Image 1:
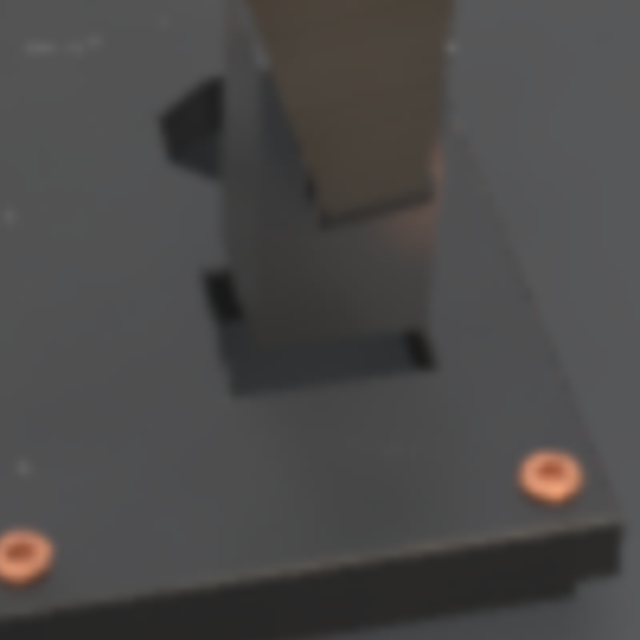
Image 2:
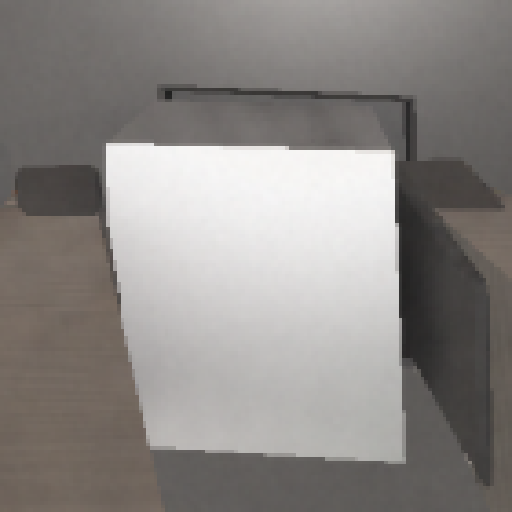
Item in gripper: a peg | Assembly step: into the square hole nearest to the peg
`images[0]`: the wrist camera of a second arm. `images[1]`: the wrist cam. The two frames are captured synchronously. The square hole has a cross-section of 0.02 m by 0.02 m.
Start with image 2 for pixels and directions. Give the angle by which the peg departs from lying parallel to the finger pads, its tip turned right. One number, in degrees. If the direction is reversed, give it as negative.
10

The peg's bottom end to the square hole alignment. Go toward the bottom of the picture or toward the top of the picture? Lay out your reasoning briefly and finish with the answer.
Tip at [263, 216], square hole at [285, 223]
Gap along the axis ≈ 2.8 mm
Pushed straight in, it lands at [264, 208]
Its miss has a component of 13.4 px toward the top of the picture
Scale that way ≈ 12.67 px/mm
Offset = 13.4 / 12.67 = 1.1 mm
So: Down

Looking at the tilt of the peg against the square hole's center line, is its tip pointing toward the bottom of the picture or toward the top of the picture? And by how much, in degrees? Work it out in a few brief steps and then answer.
Tip at [263, 216]
30 mm back along its center line: [252, 288]
If it were straight, that would be at [247, 315]
The difference has a component of 27.5 px toward the top of the picture
At about 16.73 px/mm, that's 27.5 / 16.73 = 1.6 mm
Its tail end leans asin(1.6 / 30) = 3° that way, so its tip points toward the bottom of the picture
So: 3° down

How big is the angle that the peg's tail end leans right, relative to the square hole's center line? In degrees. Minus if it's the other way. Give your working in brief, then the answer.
Tip at [263, 216]
30 mm back along its center line: [252, 288]
If it were straight, that would be at [247, 315]
The difference has a component of 5.5 px right
At about 16.14 px/mm, that's 5.5 / 16.14 = 0.3 mm
Its tail end leans asin(0.3 / 30) = 1° that way, so its tip points left
So: 1

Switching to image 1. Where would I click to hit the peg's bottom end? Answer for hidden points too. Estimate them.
[322, 283]

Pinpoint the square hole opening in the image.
[315, 316]

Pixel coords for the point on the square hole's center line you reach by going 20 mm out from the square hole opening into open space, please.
[311, 156]

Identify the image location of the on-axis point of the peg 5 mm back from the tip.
[323, 244]

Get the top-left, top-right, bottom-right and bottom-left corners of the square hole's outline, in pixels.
[203, 269], [391, 243], [434, 365], [234, 394]

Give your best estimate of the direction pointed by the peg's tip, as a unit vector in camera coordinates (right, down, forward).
[-0.04, 0.78, 0.62]

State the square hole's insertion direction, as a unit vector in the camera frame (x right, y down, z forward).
[0.02, 0.78, 0.62]

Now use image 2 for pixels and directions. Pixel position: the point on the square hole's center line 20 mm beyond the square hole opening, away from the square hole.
[279, 283]

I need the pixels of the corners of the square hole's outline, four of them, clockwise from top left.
[163, 91], [409, 103], [413, 361], [162, 342]

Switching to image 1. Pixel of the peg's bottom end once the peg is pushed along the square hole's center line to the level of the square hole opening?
[322, 304]
